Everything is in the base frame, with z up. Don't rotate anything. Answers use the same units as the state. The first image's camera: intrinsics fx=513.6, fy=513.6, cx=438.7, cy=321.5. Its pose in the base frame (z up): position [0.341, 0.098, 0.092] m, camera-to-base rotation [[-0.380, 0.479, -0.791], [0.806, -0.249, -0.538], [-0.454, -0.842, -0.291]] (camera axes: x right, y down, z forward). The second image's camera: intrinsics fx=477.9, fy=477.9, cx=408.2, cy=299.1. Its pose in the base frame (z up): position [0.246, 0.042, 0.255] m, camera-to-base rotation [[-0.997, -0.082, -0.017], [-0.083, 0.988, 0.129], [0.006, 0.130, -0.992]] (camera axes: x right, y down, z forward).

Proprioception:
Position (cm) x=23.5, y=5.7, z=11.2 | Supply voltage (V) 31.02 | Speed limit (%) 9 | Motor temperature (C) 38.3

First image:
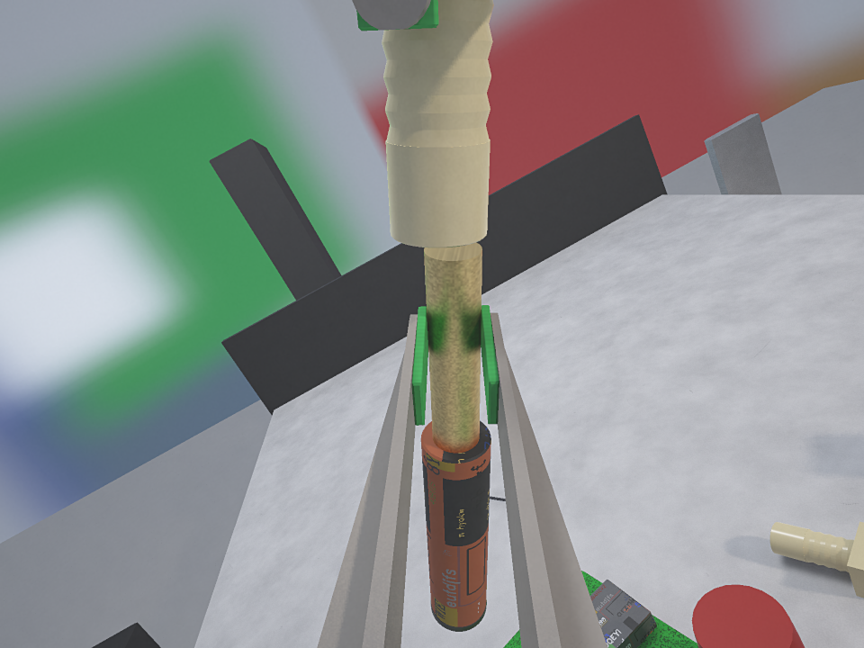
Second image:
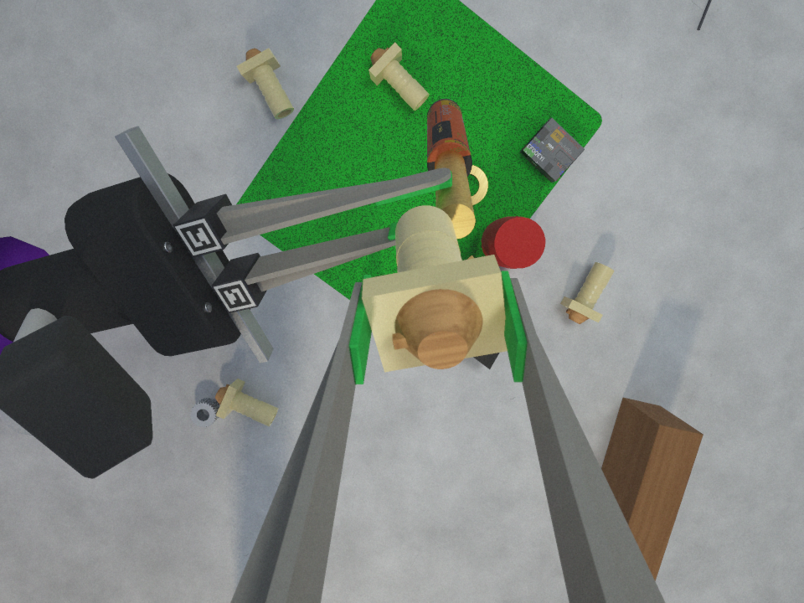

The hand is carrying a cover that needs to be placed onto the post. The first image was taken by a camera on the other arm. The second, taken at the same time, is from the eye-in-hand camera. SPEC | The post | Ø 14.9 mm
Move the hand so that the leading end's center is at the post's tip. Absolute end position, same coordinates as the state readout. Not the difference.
x=22.3, y=5.2, z=10.5
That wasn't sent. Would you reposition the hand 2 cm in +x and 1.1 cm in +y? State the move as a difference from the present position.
x=2.0, y=1.1, z=0.0
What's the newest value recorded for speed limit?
9%
